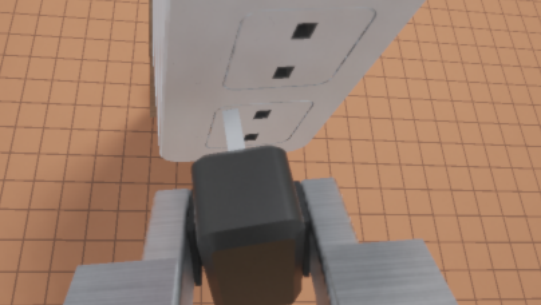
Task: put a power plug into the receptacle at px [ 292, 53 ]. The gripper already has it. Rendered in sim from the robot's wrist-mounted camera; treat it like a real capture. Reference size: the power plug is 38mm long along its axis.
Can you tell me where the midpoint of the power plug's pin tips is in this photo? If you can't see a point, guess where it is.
(234, 142)
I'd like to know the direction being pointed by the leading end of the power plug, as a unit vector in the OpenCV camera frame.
[-0.14, -0.69, 0.71]
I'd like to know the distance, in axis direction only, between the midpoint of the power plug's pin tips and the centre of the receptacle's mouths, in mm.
17.5
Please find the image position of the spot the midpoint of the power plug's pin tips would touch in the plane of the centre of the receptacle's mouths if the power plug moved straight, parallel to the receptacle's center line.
(226, 84)
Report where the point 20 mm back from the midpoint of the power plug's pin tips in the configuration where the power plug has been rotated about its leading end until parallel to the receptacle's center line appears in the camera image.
(244, 217)
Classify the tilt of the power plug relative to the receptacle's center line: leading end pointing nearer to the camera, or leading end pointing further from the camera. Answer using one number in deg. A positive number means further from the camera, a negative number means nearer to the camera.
+18
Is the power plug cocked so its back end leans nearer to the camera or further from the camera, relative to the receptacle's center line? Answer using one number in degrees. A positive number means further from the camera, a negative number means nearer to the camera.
-18
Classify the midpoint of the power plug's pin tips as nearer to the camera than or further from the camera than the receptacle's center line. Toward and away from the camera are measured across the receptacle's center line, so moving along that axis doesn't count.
Further
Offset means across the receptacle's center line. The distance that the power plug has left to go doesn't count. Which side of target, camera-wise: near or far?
Far.
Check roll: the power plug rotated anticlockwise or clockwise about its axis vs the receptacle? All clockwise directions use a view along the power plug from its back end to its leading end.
Anticlockwise
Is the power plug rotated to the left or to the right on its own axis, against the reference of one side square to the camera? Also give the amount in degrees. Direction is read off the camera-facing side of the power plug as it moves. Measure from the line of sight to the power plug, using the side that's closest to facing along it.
1 deg right
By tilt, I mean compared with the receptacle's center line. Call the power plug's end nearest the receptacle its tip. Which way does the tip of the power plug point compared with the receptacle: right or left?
Left
